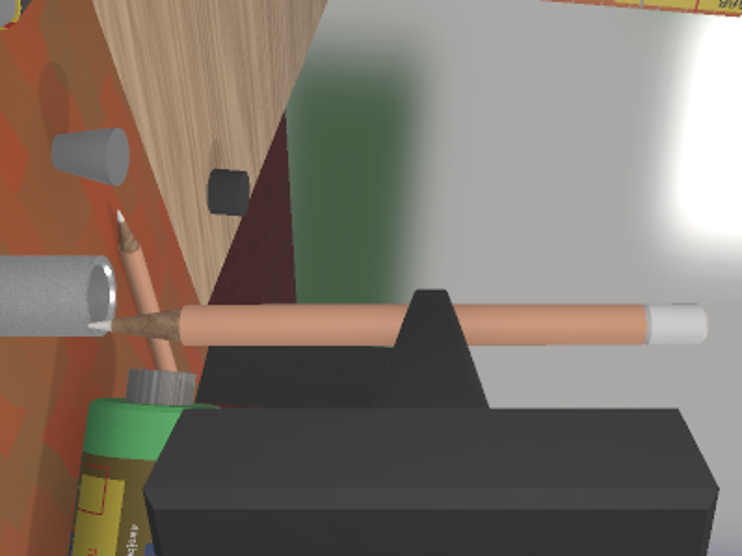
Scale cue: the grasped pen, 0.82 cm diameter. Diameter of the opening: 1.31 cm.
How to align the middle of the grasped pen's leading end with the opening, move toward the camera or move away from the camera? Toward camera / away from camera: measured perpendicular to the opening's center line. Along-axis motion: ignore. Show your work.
Leading end at [88, 325], opening at [101, 295]
Gap along the axis ≈ 1.5 mm
Pushed straight in, it lands at [81, 325]
Its miss has a component of 19.8 px toward the camera
Scale that way ≈ 1.97 px/mm
Offset = 19.8 / 1.97 = 10.1 mm
Answer: Away
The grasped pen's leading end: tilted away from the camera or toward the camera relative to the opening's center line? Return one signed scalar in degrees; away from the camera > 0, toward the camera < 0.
+2
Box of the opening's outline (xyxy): [89, 265, 113, 326]
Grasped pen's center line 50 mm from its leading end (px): [341, 325]
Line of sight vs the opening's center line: 69 deg
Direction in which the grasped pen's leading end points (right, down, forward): [-1.00, 0.00, 0.00]
